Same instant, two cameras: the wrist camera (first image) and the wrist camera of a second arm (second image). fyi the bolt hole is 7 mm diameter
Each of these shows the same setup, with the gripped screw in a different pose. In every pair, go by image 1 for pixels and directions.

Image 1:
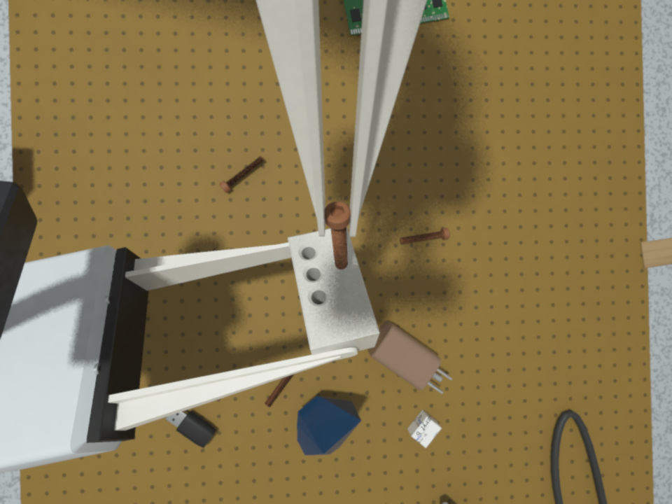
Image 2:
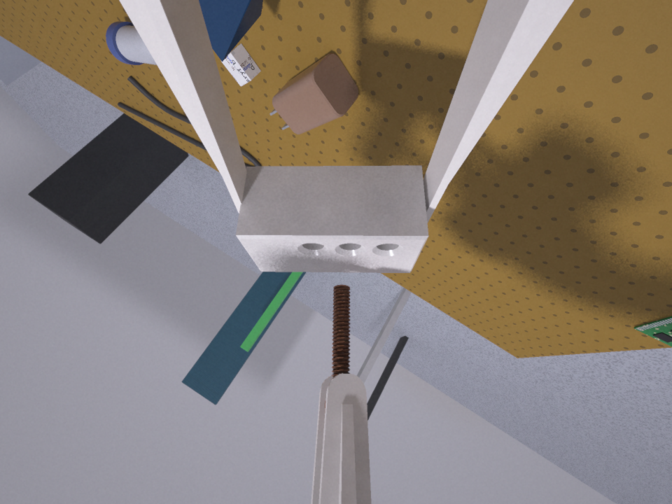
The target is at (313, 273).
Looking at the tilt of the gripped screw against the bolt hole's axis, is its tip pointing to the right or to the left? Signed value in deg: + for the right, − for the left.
2

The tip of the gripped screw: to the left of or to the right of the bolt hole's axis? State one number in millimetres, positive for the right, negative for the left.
13

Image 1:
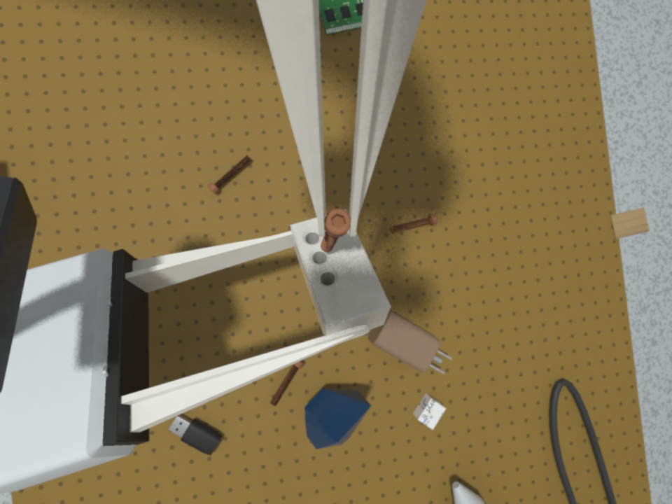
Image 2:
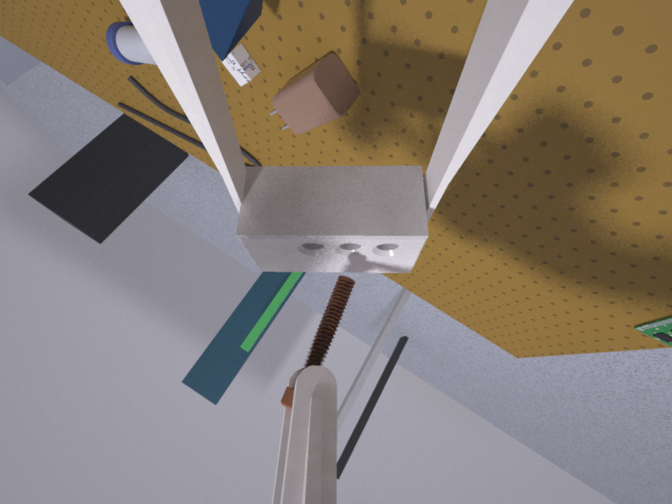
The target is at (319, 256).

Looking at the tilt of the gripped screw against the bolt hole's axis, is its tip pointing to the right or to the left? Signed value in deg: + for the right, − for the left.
-6

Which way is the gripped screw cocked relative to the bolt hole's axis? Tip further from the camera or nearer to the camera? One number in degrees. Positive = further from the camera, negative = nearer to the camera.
19

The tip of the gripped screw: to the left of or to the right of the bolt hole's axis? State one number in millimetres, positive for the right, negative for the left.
4

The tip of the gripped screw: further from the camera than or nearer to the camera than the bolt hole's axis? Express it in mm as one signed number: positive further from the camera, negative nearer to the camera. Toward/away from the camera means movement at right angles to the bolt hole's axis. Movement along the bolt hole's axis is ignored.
0

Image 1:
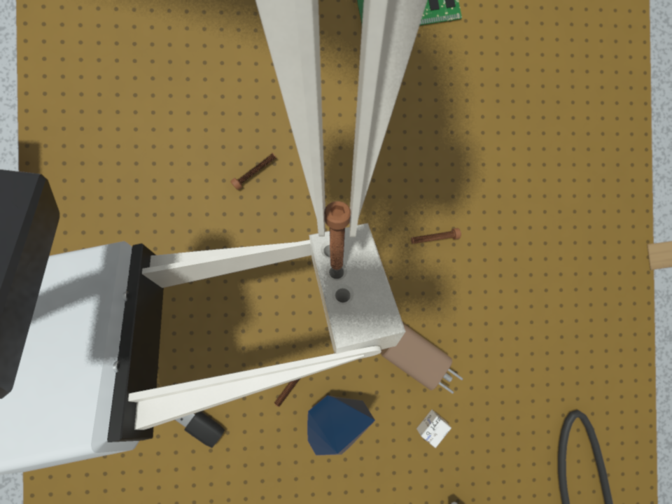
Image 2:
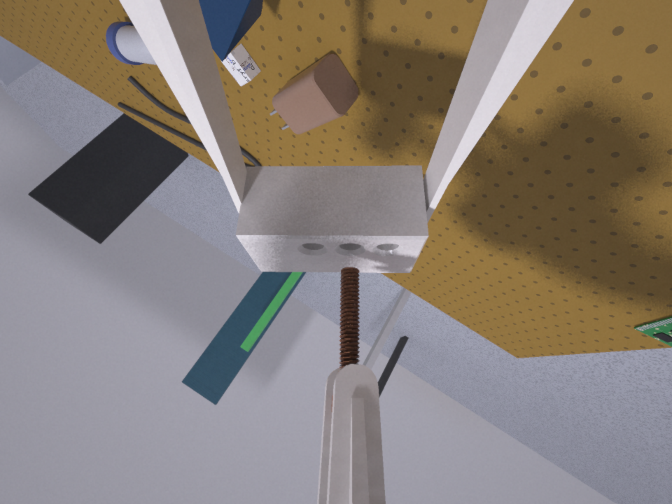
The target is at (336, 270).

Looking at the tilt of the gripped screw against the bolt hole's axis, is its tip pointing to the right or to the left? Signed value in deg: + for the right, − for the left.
0

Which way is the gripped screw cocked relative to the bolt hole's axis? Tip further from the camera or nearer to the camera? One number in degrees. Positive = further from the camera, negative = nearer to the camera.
0

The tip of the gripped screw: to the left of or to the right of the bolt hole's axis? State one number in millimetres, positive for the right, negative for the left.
0

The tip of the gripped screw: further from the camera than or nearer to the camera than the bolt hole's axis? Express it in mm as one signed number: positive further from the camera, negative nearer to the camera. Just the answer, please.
0

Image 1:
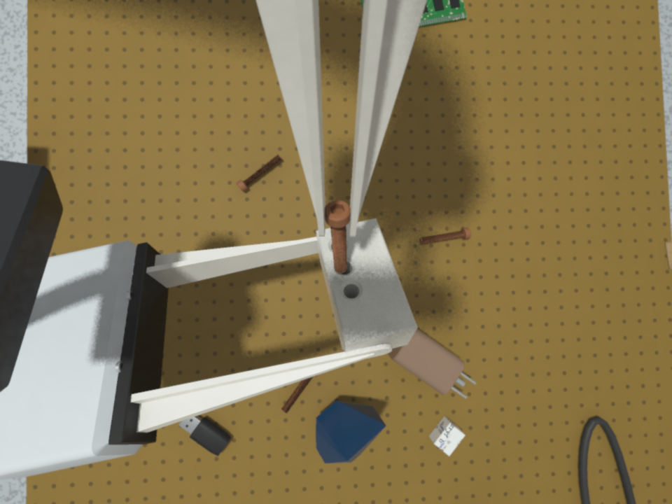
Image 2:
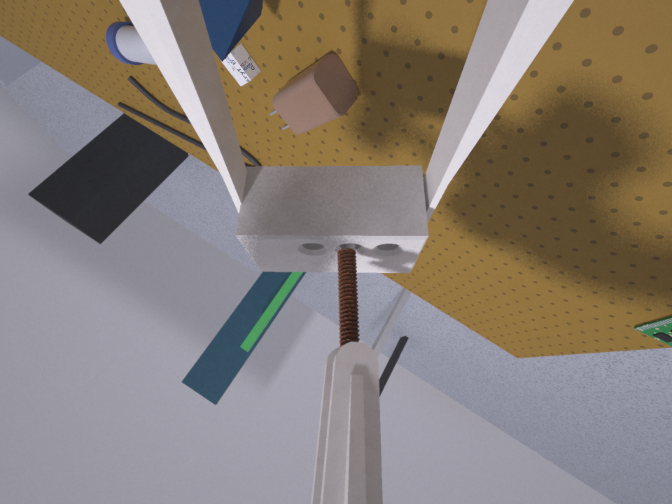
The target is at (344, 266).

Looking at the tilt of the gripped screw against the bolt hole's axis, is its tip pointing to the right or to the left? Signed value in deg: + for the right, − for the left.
1

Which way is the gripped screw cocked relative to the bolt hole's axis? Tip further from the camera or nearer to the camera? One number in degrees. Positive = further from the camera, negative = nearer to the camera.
-2

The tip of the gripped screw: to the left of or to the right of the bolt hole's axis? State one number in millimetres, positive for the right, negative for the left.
-2

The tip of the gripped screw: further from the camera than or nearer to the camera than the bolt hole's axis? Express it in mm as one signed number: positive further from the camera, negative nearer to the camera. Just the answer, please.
-2

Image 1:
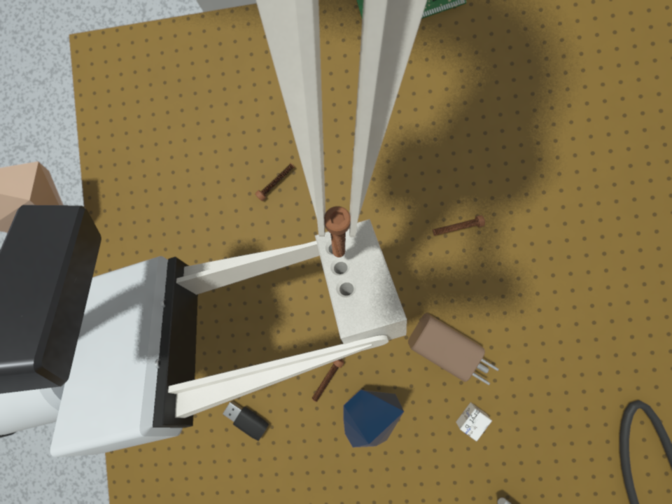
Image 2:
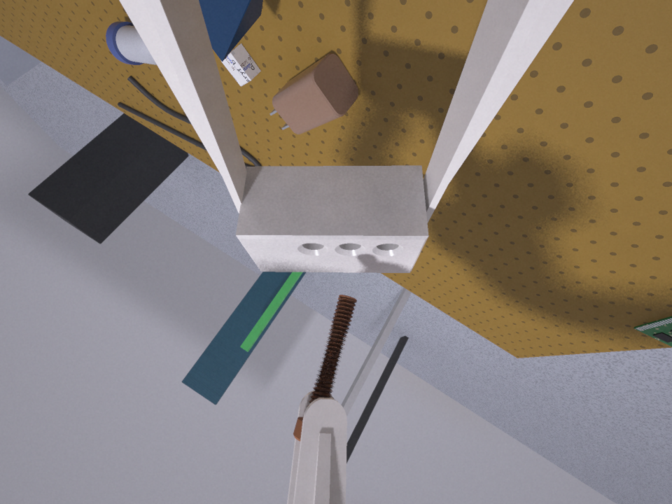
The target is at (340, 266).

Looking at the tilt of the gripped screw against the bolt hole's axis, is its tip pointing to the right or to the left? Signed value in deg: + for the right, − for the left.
-4

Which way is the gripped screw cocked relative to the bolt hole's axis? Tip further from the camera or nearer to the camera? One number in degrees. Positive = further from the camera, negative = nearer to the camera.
15

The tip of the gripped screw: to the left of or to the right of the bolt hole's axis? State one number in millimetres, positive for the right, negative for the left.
2

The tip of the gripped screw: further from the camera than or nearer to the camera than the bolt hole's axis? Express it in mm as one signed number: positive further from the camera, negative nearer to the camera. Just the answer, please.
-1

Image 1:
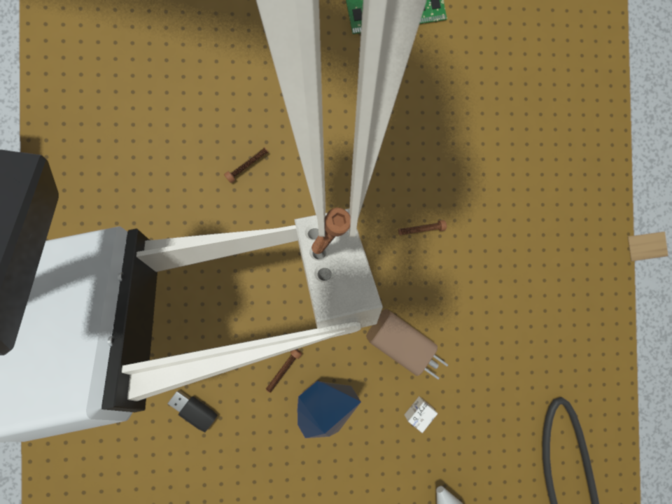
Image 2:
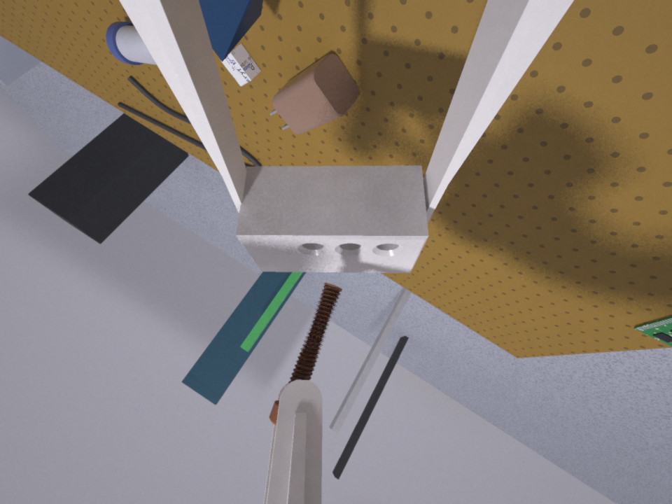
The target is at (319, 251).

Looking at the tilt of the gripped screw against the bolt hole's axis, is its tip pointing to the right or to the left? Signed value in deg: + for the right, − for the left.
-12

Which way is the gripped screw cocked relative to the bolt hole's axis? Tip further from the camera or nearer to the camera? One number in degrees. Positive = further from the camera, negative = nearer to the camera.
17

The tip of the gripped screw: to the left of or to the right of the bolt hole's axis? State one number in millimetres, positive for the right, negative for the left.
-1

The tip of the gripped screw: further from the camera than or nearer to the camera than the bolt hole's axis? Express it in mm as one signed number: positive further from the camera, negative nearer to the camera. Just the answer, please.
-5
